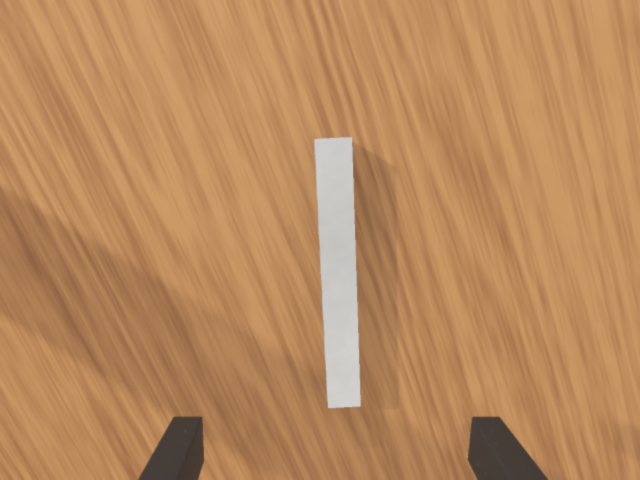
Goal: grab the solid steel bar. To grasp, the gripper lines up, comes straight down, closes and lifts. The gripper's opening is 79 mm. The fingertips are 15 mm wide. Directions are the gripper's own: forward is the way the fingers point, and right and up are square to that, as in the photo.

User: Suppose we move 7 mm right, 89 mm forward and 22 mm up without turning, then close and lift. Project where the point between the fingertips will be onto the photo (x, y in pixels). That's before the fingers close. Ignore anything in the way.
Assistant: (341, 280)

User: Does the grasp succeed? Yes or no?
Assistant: No

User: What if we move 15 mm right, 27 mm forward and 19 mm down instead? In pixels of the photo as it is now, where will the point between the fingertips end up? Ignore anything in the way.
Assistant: (371, 437)

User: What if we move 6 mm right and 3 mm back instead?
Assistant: (360, 446)

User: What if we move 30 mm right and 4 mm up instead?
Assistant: (438, 428)

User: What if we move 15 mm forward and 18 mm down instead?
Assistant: (333, 457)
